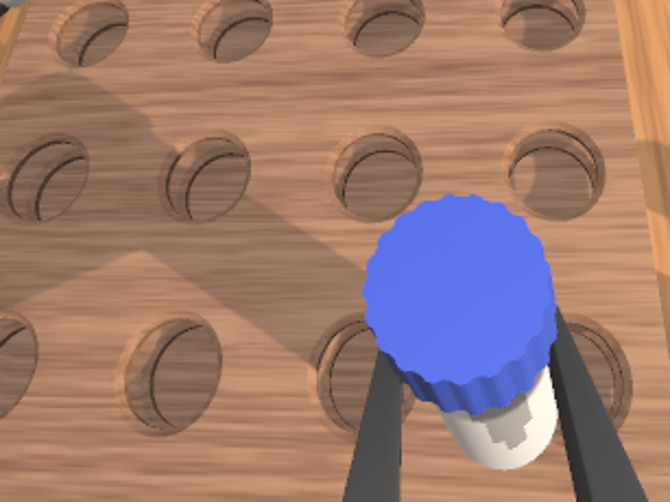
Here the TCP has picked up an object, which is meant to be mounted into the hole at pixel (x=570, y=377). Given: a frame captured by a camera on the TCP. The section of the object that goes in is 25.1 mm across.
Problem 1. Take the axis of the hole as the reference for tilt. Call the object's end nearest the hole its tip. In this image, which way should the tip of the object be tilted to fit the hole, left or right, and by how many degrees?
Left, 5 degrees

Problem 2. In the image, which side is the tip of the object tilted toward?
Right

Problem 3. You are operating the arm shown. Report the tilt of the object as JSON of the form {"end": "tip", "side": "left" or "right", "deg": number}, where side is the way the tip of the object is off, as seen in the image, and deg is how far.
{"end": "tip", "side": "right", "deg": 5}

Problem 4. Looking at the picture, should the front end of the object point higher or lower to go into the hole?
higher

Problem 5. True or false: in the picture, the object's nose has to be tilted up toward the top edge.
True

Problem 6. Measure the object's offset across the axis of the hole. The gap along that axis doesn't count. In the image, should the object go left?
No

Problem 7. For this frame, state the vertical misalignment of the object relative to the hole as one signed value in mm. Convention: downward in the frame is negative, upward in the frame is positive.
-6.2 mm
